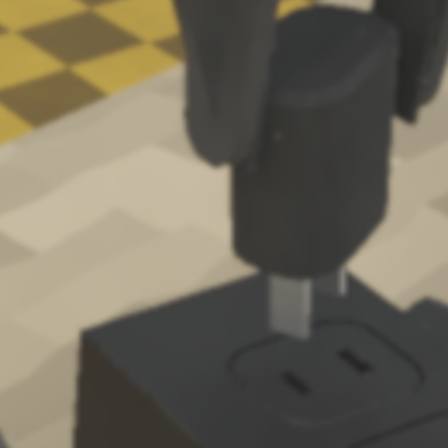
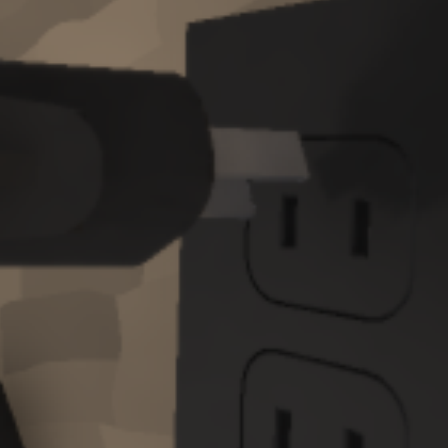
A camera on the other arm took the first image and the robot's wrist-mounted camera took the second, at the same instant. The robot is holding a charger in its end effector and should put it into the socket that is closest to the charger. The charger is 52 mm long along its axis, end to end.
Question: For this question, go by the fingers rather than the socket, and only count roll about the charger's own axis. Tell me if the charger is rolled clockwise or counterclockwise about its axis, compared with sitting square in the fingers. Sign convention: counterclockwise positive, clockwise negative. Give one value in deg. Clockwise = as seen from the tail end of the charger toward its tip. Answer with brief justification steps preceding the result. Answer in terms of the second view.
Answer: Across its tip, its midline runs from (269, 155) to (280, 198)
Square in the fingers, that would run from (275, 153) to (274, 200)
So it's rolled about 25° counterclockwise
Answer: 25

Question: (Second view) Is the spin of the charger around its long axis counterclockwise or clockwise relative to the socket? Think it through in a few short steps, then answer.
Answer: Across its tip, its midline runs from (269, 155) to (280, 198)
Matched to the socket, that would run from (275, 153) to (274, 200)
So it's rolled about 25° counterclockwise
Answer: Counterclockwise

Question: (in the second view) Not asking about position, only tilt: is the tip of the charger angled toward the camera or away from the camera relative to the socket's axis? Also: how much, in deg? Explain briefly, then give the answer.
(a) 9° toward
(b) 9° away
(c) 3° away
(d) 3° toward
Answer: Tip at (275, 176)
20 mm back along its center line: (140, 172)
If it were straight, that would be at (154, 173)
The difference has a component of 15.6 px away from the camera
At about 4.9 px/mm, that's 15.6 / 4.9 = 3.2 mm
Its tail end leans asin(3.2 / 20) = 9° that way, so its tip points toward the camera
Answer: a

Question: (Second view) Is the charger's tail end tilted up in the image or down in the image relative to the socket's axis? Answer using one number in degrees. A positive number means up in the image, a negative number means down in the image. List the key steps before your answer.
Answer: Tip at (275, 176)
20 mm back along its center line: (140, 172)
If it were straight, that would be at (154, 173)
The difference has a component of 1.5 px up in the image
At about 8.03 px/mm, that's 1.5 / 8.03 = 0.2 mm
Its tail end leans asin(0.2 / 20) = 1° that way, so its tip points down in the image
Answer: 1
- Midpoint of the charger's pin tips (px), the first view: (307, 312)
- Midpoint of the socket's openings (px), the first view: (325, 370)
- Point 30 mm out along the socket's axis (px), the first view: (354, 221)
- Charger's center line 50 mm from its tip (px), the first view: (312, 55)
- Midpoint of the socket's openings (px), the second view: (322, 224)
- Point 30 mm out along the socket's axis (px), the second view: (145, 224)
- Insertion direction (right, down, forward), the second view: [0.88, 0.03, 0.48]
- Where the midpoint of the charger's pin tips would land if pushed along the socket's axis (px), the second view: (321, 178)
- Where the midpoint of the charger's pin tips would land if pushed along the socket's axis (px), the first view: (300, 352)
